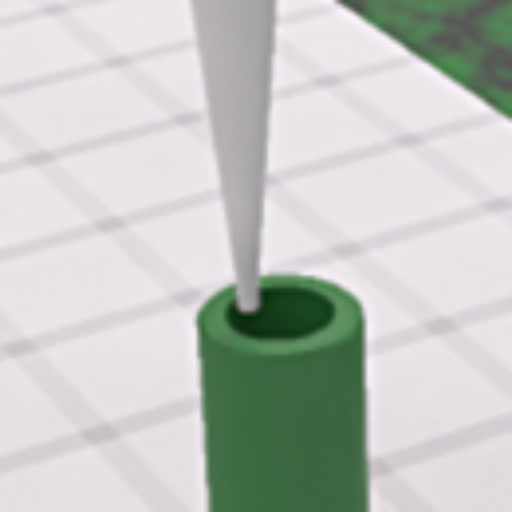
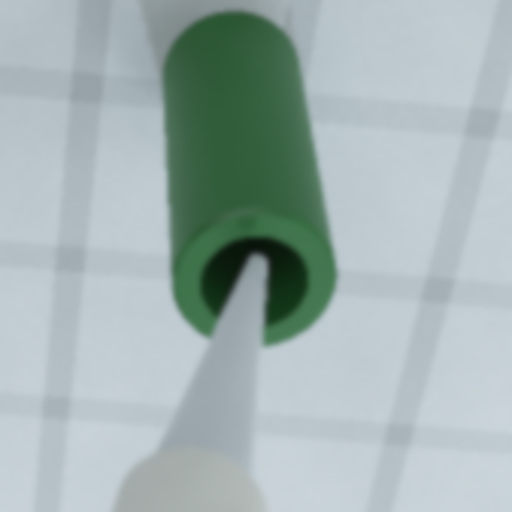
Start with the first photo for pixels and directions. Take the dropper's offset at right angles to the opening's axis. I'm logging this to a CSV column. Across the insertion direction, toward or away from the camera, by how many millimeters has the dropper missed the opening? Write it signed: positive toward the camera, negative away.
1.7
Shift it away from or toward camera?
Away
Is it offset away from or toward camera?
Toward
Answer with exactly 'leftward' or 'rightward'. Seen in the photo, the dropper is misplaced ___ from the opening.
leftward
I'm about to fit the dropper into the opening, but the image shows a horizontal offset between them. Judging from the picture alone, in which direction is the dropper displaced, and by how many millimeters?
Left, 2.6 mm.
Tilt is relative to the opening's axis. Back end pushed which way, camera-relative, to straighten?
Away from the camera.
